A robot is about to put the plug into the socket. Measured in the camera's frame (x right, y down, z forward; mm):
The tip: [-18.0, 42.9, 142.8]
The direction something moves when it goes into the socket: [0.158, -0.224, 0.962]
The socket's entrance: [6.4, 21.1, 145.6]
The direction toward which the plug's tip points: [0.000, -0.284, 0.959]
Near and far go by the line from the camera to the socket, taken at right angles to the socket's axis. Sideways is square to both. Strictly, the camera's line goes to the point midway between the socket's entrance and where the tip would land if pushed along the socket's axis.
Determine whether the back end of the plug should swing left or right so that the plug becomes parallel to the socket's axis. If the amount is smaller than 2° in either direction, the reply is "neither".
left
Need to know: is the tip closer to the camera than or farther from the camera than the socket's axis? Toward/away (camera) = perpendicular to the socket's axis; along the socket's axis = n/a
farther
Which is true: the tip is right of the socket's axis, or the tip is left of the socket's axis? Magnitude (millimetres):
13.2 mm left
